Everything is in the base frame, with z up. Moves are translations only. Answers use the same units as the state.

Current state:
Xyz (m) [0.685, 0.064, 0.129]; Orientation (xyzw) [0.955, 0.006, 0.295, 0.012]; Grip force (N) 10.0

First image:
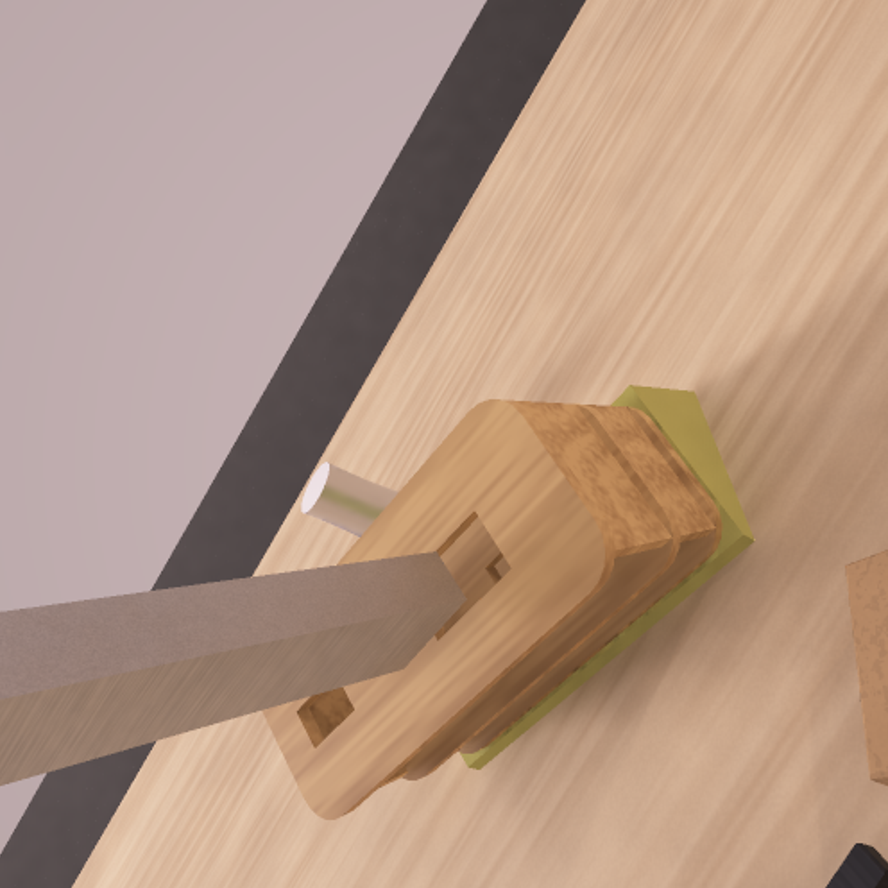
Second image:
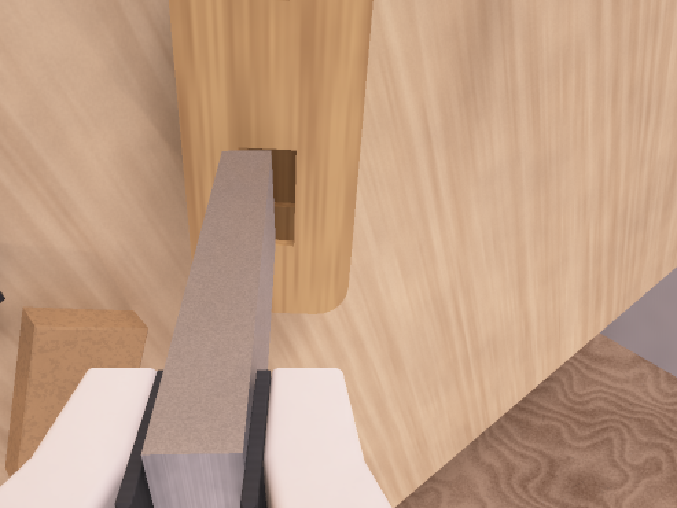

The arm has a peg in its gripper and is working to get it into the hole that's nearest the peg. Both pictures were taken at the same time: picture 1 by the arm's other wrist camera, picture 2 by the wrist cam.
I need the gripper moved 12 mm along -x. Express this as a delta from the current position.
[-0.012, 0.000, 0.000]
